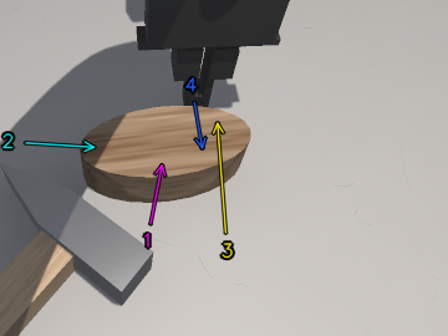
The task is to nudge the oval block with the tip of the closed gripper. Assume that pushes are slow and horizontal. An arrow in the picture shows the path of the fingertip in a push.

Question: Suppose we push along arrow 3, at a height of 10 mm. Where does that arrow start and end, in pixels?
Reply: From [225, 233] to [217, 123]

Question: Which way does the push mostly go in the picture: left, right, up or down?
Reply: up

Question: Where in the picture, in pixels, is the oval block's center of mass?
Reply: [164, 153]

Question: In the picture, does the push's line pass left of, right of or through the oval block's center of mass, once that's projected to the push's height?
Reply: Right of it

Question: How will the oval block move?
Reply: It slides, and turns counterclockwise by about 45° (seen from above).
